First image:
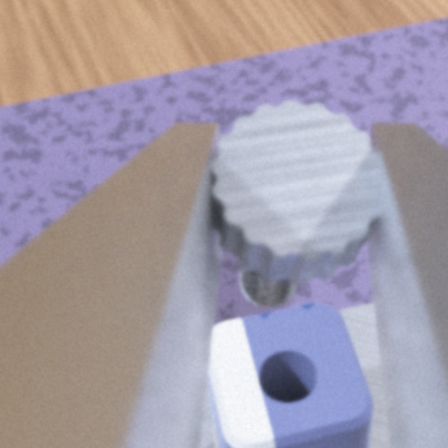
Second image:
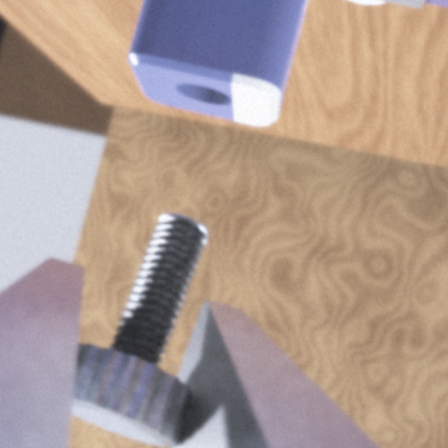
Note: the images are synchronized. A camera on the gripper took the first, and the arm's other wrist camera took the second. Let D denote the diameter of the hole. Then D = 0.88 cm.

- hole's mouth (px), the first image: (287, 376)
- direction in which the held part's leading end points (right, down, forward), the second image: [0.35, -0.88, 0.32]
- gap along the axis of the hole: 19.1 mm
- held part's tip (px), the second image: (184, 225)
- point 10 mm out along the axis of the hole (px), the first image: (287, 336)
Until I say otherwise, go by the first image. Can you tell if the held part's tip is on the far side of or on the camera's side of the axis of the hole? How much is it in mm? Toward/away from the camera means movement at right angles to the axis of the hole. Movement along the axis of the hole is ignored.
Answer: far side, 2.6 mm
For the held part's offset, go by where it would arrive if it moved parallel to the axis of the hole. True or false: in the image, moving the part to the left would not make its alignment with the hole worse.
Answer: False
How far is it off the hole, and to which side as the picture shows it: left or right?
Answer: 2.5 mm to the left
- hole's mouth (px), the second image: (204, 94)
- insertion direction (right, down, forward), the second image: [0.26, -0.96, 0.04]
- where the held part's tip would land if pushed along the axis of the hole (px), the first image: (270, 361)
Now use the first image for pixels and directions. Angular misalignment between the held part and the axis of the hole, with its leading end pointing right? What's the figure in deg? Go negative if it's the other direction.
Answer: -7
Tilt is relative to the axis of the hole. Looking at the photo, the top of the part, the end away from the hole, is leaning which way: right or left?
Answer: right
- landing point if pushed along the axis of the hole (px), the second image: (217, 103)
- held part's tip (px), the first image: (267, 281)
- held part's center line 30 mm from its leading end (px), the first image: (298, 179)
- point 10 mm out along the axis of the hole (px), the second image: (186, 160)
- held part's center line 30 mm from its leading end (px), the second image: (112, 414)
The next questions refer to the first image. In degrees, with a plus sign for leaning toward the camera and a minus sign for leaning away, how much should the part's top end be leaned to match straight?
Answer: -16°
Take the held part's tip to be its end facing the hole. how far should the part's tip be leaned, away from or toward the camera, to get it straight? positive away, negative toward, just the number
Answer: -16°
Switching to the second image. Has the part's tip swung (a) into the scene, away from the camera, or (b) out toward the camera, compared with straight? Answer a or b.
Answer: a
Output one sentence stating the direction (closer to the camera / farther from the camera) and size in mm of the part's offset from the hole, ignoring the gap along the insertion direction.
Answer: The part is 2.9 mm farther from the camera.
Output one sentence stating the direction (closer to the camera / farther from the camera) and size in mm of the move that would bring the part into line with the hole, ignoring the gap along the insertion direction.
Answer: Move it 2.9 mm closer to the camera.
